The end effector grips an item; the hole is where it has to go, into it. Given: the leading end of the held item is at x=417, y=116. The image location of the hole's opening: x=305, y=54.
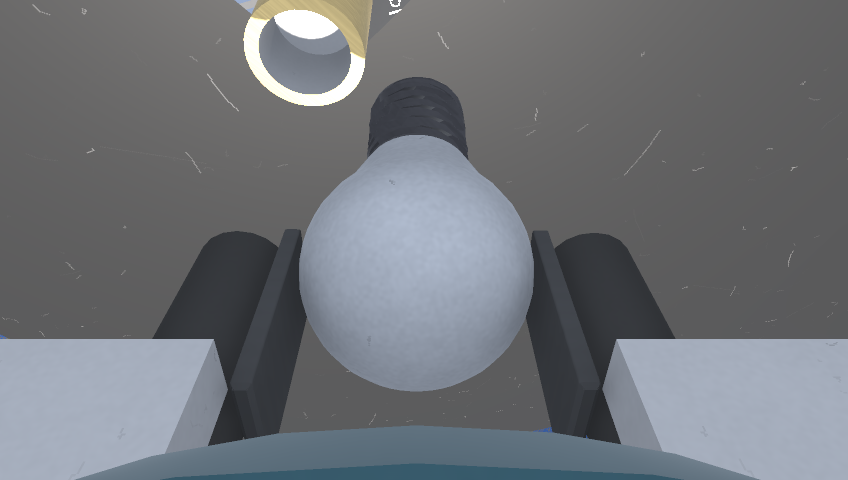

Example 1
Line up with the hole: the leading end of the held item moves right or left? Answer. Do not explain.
left
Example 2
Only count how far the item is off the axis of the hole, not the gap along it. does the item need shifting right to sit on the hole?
no
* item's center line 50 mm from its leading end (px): x=416, y=360
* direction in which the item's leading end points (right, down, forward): [-0.01, -0.74, 0.67]
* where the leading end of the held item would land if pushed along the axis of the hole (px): x=417, y=56
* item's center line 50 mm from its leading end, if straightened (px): x=416, y=360
